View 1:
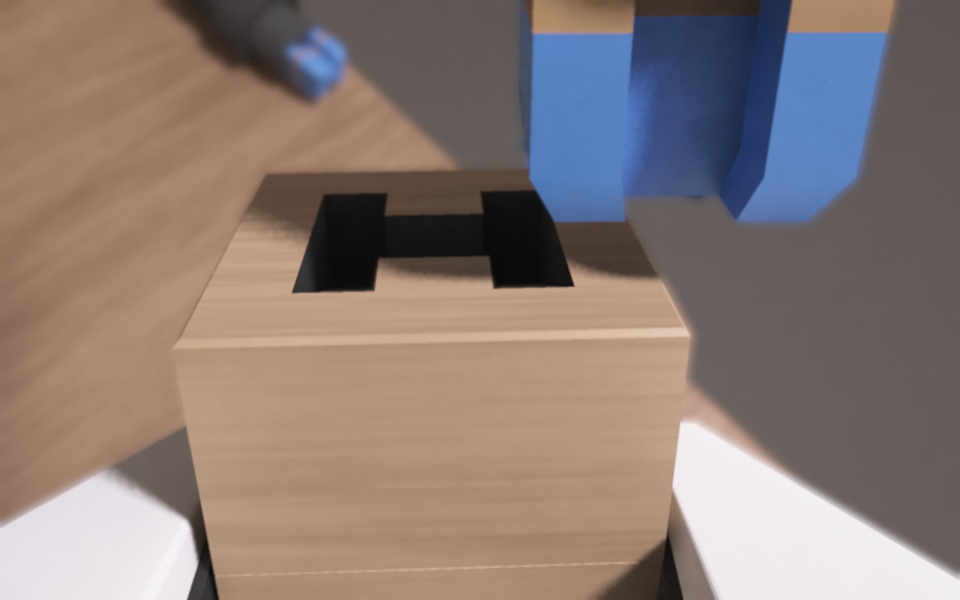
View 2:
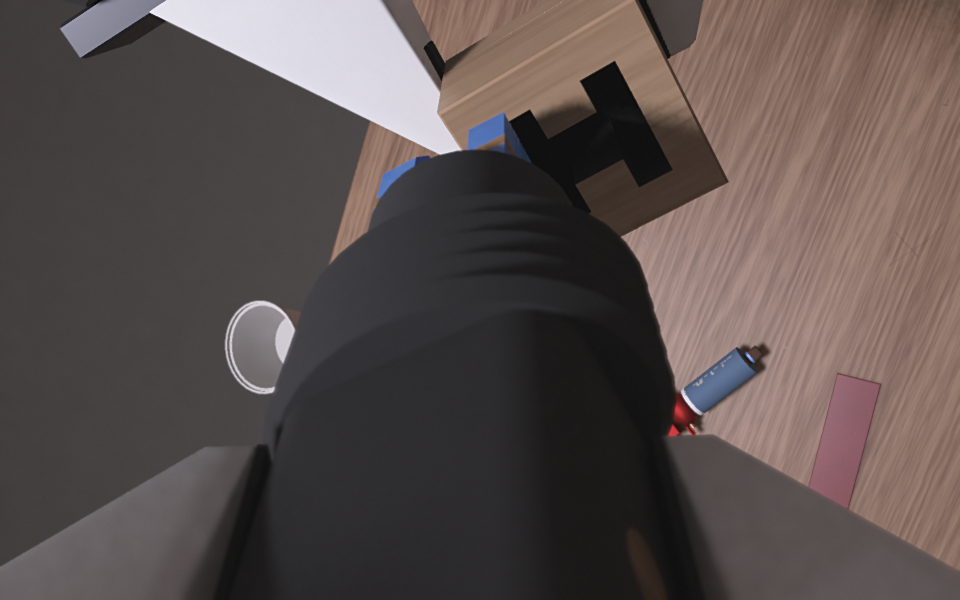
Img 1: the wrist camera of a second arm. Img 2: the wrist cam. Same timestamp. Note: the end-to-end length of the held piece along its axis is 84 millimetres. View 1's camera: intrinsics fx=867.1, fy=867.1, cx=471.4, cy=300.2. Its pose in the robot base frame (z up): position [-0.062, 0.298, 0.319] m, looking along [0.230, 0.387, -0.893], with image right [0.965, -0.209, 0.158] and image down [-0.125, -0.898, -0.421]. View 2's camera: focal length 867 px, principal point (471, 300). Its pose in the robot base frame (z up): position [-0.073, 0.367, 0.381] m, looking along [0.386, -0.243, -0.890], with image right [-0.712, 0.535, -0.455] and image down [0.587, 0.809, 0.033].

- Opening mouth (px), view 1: (434, 234)
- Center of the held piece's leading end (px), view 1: (657, 179)
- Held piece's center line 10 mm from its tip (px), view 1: (672, 26)
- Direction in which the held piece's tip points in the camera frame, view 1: [0.01, 0.89, 0.46]
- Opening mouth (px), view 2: (585, 149)
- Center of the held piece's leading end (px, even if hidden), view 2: (476, 189)
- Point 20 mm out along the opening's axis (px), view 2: (600, 210)
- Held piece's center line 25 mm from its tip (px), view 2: (471, 279)
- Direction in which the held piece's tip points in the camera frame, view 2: [0.02, -0.53, 0.85]
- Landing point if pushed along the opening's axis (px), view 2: (476, 172)
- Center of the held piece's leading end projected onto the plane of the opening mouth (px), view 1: (650, 258)

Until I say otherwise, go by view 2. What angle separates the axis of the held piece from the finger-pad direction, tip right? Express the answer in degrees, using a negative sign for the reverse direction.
1

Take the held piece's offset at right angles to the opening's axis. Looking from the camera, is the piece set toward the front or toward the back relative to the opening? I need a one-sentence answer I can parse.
It is set toward the back.

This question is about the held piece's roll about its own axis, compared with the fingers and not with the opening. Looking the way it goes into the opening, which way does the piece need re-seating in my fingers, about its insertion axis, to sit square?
Clockwise

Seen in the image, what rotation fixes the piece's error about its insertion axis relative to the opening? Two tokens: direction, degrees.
anticlockwise 3

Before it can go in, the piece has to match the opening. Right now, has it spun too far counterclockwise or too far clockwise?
clockwise

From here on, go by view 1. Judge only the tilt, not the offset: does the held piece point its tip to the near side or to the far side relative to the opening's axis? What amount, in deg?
0°
